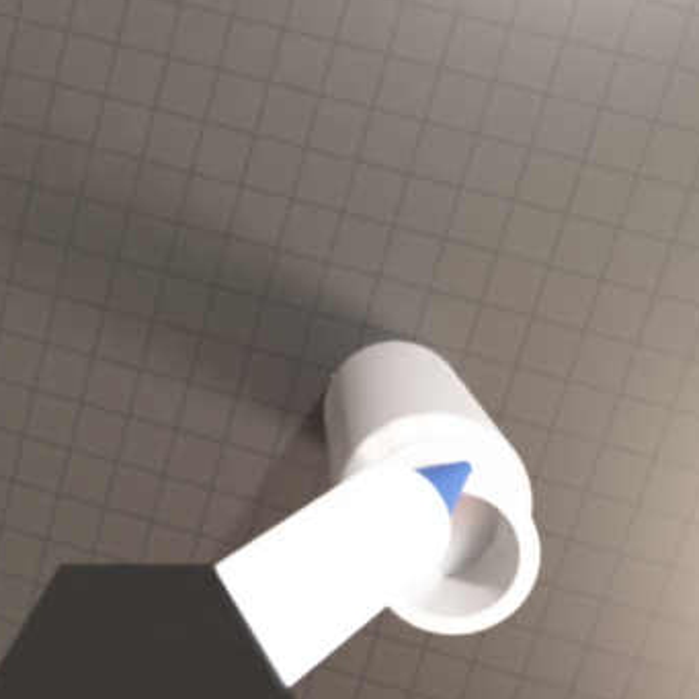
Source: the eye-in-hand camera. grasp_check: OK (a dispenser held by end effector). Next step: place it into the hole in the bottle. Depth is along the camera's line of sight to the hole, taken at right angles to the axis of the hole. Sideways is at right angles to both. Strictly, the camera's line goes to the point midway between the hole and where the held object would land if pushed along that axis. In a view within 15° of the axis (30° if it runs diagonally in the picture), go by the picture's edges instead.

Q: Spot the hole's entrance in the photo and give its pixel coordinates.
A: (452, 555)
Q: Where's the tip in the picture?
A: (465, 467)
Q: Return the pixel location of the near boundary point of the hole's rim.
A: (424, 496)
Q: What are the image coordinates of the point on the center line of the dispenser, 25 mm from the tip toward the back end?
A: (378, 531)
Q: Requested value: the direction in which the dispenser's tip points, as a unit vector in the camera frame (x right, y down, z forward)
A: [0.64, -0.27, 0.72]
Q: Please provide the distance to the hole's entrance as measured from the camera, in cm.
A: 18.1 cm
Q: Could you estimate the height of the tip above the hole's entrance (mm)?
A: 2.0
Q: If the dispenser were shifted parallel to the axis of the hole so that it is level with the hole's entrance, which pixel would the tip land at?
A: (463, 463)
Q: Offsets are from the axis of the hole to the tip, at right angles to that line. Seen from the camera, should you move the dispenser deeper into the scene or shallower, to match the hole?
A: Deeper
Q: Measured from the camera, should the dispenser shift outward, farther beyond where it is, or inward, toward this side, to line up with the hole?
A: Outward
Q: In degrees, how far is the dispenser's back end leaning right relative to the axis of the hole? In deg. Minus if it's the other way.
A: -33
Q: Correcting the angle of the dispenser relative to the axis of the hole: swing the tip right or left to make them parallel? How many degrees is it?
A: 33° left
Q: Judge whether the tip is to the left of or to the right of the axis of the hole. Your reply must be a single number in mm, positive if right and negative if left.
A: 7.0
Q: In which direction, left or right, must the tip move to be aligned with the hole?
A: Left
